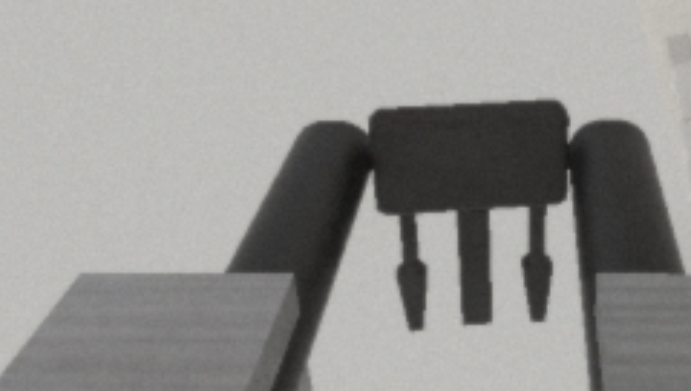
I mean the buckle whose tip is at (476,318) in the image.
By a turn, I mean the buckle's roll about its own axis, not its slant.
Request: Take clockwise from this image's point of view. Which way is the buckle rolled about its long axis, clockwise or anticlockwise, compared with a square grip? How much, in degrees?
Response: 7° anticlockwise
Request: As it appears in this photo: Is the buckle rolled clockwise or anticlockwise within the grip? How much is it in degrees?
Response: 7° anticlockwise
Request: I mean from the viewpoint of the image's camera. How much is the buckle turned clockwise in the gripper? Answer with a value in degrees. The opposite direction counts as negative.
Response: -7
